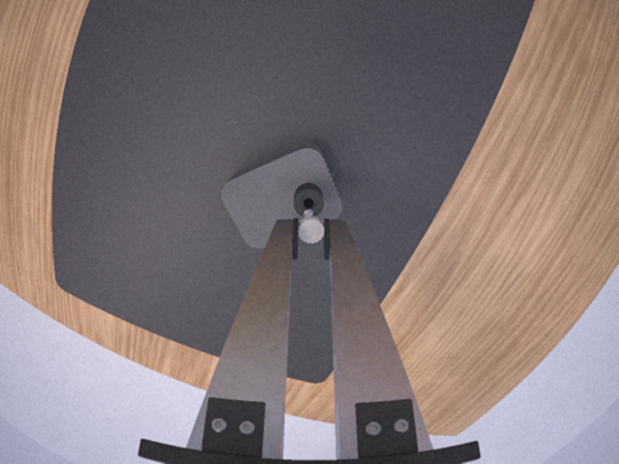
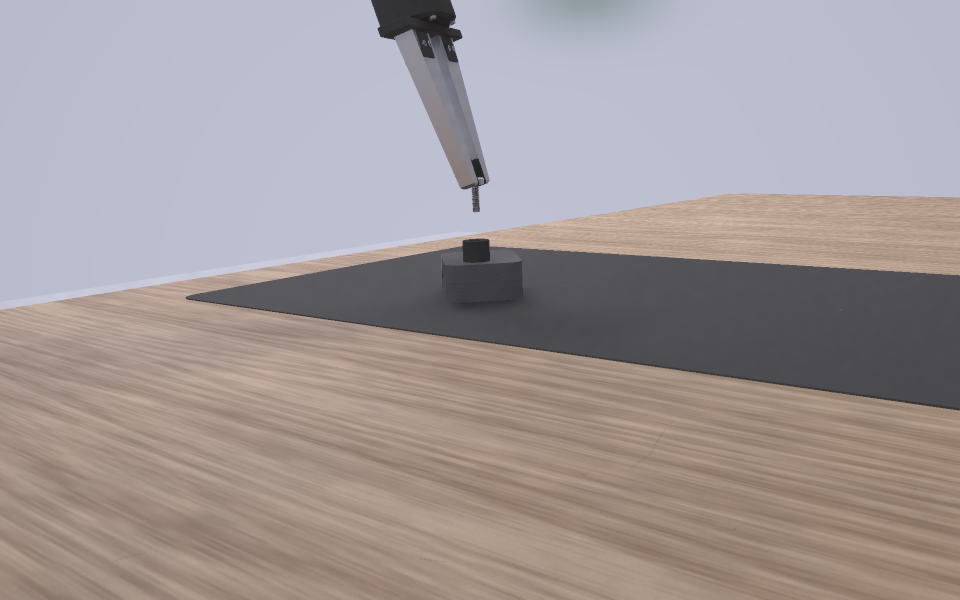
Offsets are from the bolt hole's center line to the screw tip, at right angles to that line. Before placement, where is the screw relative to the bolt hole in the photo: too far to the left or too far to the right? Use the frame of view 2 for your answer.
It's too far to the right.
